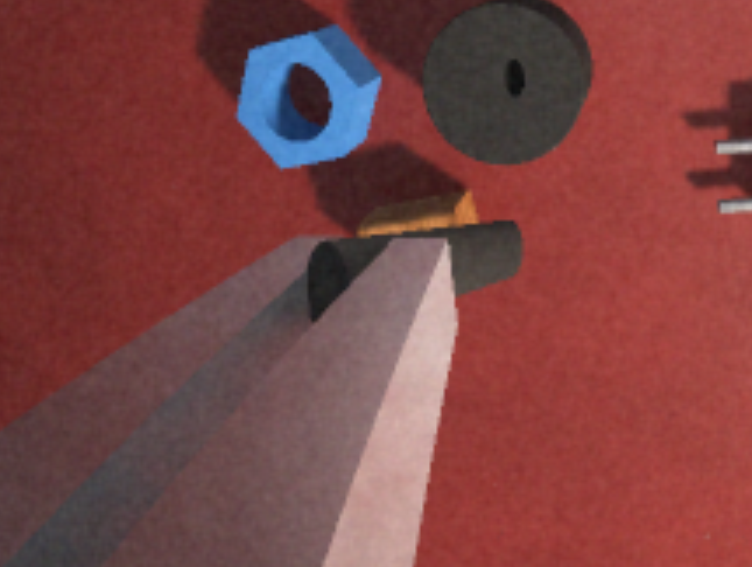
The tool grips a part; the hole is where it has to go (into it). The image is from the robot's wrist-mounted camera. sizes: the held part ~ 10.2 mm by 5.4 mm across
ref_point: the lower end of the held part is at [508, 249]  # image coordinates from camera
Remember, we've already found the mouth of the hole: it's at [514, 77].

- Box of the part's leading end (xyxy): [494, 220, 523, 277]
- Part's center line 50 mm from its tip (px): [371, 280]
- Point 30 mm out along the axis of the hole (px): [491, 101]
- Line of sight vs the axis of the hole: 15 degrees
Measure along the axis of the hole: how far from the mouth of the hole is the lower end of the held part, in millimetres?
Hard to tell from nearly end-on: about 82 to 104 mm. A look from the side would help.
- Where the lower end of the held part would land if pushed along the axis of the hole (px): [565, 128]
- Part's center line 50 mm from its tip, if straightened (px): [434, 413]
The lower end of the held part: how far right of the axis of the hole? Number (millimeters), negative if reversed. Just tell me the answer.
13.6
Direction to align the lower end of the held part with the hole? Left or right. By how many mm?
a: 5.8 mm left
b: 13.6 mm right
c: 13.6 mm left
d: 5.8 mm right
c
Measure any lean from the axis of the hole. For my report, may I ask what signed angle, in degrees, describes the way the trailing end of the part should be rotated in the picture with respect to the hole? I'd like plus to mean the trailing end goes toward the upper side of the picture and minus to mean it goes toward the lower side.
-19°
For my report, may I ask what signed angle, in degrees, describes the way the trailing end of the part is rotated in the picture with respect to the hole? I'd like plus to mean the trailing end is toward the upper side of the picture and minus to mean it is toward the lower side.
+19°
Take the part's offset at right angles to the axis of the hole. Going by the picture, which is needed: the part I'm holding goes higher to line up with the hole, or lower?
higher
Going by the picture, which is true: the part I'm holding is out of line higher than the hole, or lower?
lower
